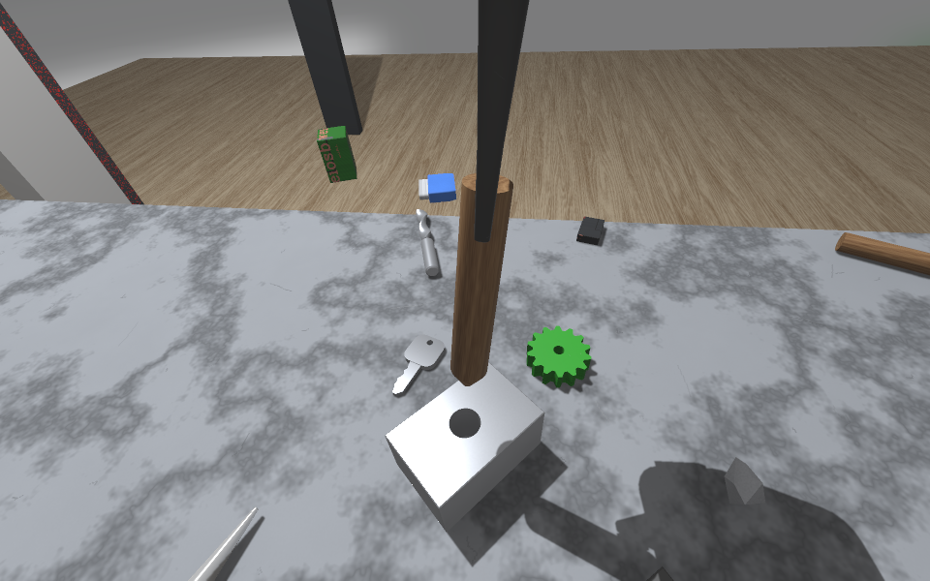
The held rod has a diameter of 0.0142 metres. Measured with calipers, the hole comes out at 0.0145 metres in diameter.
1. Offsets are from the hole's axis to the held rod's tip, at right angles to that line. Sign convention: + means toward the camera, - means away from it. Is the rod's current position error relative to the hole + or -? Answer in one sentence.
The error is +.

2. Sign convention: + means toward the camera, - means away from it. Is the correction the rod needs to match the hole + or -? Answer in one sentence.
The correction is -.

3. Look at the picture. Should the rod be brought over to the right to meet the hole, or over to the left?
left

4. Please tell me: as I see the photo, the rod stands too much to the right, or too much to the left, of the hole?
Too much to the right

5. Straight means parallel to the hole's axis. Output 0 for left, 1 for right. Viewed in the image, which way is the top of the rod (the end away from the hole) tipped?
1

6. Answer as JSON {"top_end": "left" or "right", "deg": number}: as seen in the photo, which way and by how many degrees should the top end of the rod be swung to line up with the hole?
{"top_end": "left", "deg": 8}

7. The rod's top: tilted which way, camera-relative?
Away from the camera.

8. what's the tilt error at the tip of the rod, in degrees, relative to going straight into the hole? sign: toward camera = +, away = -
+7°

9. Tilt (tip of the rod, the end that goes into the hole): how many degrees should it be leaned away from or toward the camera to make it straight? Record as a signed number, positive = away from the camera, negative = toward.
7°
